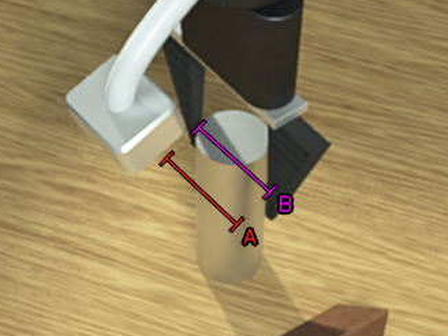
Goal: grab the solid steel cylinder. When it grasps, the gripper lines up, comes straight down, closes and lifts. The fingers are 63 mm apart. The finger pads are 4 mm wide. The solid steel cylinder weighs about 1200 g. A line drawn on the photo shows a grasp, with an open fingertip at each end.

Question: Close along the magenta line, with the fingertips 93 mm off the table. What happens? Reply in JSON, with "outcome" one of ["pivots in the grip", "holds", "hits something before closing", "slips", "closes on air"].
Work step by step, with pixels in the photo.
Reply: Open fingertips: [198, 127] and [270, 192]
Way in: clear.
The fingers overlap it by 18 mm from their tips.
Width at the pads: 41 mm
Once gripped, the pads press on it head-on.
Weight: about 1200 g
Center of mass: [231, 201], 2 mm horizontally from the middle of where it's gripped
The pads can hold that.
Answer: {"outcome": "holds"}
